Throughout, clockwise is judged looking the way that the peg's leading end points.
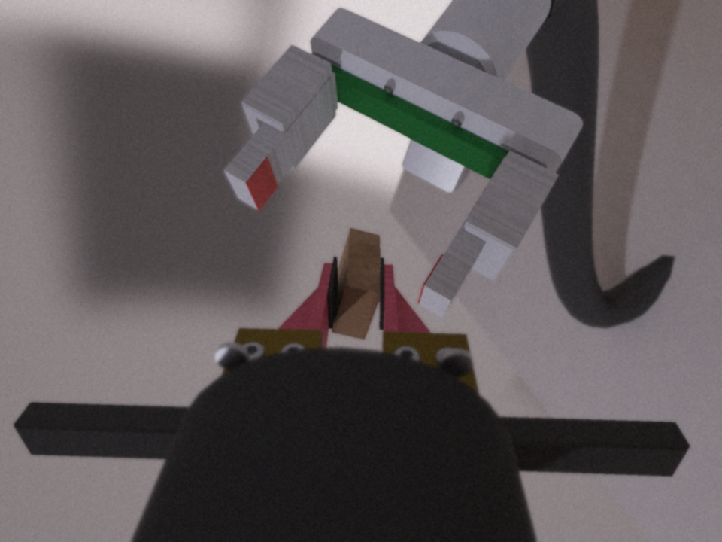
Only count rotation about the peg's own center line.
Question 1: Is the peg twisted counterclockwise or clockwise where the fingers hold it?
Clockwise
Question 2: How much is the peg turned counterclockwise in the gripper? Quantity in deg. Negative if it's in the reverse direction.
-15
